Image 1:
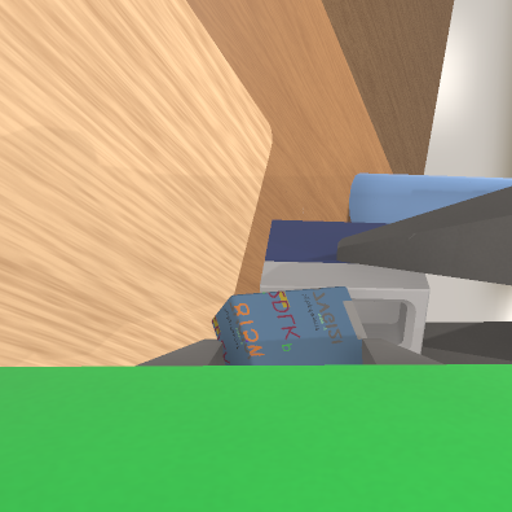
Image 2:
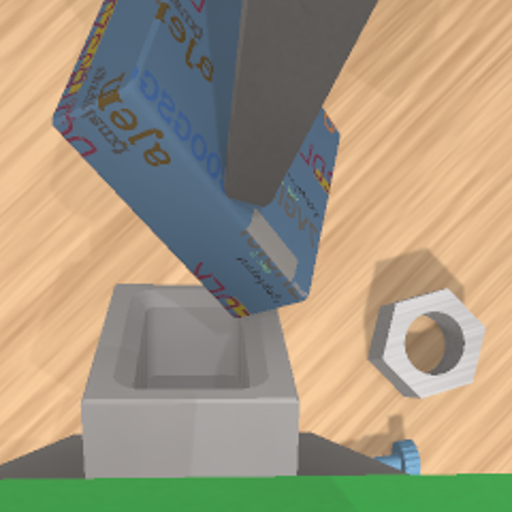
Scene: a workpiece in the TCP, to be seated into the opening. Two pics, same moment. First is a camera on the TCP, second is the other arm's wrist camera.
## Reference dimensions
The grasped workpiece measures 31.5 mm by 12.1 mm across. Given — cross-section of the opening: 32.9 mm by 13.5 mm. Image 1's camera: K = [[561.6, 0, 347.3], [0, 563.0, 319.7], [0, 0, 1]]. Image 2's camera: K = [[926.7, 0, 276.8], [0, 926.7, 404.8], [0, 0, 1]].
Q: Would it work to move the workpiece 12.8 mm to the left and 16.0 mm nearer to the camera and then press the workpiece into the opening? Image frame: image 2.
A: Not yet. Swing the workpiece's tail end 33.7° to the right and 27.3° further from the camera, pivoting on its leading end. Turn it 23.5° anticlockwise, as seen from its tail end. Then make that move, and slide it straight in.
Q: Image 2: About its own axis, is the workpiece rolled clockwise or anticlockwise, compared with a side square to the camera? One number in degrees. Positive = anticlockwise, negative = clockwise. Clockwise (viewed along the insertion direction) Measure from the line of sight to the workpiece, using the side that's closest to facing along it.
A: -35.2
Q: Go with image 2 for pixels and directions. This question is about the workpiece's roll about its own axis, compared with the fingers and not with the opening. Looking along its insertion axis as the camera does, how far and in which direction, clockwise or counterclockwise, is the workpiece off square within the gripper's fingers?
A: It's 29.8° clockwise off square in the fingers.
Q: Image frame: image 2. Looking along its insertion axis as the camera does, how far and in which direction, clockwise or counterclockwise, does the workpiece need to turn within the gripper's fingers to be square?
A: It needs to turn 29.8° counterclockwise in the fingers.
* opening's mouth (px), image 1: [343, 327]
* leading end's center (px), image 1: [281, 301]
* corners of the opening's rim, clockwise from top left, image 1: [280, 303], [409, 306], [403, 349], [280, 347]
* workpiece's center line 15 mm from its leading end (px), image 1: [303, 361]
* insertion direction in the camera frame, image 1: [-0.04, -0.54, 0.84]
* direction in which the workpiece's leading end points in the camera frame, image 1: [-0.36, -0.89, 0.29]
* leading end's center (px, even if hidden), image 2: [290, 223]
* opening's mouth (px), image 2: [192, 332]
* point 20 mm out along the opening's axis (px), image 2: [191, 173]
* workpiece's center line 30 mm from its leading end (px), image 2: [158, 56]
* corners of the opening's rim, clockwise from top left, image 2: [146, 293], [240, 293], [252, 382], [130, 382]
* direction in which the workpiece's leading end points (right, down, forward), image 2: [0.52, 0.52, 0.67]
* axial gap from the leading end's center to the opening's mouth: 10.5 mm
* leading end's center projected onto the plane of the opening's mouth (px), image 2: [287, 296]
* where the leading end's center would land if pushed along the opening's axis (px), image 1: [284, 280]
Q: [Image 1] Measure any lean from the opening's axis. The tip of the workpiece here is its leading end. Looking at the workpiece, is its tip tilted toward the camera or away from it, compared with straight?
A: toward
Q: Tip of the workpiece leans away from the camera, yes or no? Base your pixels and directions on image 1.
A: No
